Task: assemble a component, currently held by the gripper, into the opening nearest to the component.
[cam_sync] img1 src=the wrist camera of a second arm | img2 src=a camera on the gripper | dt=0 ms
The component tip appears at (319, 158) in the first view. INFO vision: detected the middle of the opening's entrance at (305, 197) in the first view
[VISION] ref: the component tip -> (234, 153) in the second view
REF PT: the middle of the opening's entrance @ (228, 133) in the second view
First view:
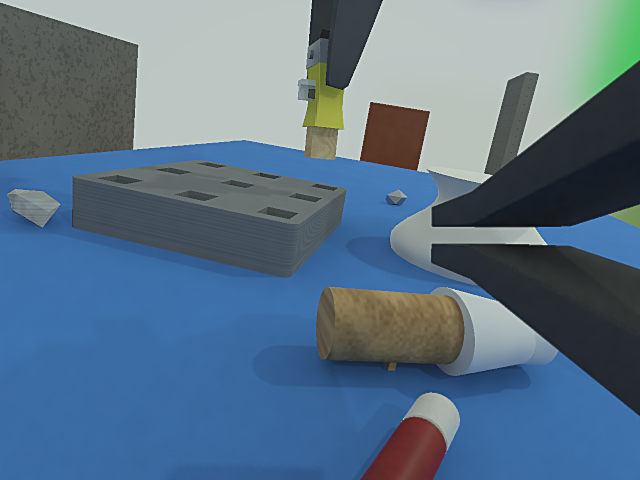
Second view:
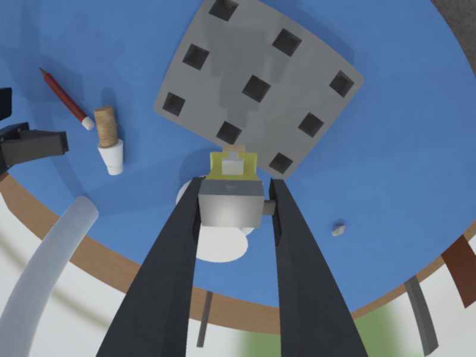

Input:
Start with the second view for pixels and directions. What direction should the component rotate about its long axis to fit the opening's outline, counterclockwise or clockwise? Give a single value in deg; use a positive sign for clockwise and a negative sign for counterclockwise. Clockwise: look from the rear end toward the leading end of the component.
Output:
28
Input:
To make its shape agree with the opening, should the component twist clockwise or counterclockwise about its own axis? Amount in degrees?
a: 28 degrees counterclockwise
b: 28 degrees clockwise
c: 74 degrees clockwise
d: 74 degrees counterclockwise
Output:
b
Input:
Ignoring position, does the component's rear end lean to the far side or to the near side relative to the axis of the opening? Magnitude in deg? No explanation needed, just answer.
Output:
near side, 3 degrees
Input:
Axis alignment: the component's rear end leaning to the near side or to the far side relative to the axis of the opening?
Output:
near side
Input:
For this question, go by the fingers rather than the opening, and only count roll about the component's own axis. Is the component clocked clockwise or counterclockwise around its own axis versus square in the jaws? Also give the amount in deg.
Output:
0 degrees
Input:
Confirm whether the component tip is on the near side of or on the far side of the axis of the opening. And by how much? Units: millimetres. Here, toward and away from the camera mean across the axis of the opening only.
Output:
far side, 4.8 mm
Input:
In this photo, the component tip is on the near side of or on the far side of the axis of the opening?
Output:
far side
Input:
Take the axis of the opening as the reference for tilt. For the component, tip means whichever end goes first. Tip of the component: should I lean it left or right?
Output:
Right.
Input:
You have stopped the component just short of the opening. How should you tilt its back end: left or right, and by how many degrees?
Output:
Left, 4°
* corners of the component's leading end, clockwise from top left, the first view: (305, 156), (327, 158), (334, 160), (310, 157)
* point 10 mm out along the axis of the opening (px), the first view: (308, 181)
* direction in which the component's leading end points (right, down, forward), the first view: [-0.10, 0.97, 0.20]
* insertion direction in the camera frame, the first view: [-0.16, 0.95, 0.27]
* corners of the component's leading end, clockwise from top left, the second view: (224, 144), (244, 145), (243, 162), (224, 162)
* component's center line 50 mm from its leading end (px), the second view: (232, 193)
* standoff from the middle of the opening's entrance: 24.0 mm
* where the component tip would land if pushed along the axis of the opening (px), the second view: (237, 141)
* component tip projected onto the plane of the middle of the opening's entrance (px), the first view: (313, 196)
